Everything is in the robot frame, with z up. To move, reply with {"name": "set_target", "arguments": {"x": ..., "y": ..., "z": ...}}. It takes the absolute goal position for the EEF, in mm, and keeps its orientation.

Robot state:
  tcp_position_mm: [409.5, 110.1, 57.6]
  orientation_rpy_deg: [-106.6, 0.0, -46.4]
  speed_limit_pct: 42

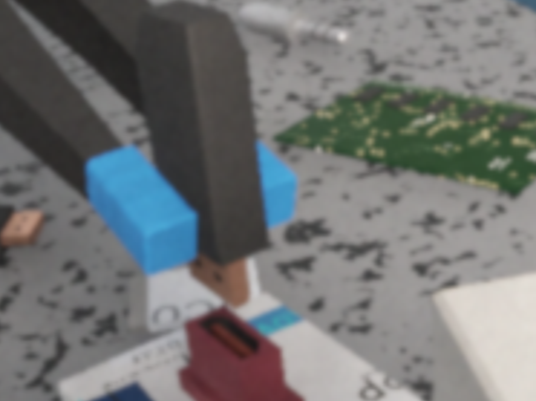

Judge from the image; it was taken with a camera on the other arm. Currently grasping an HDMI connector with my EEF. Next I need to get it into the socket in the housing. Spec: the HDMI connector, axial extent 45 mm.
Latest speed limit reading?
42%
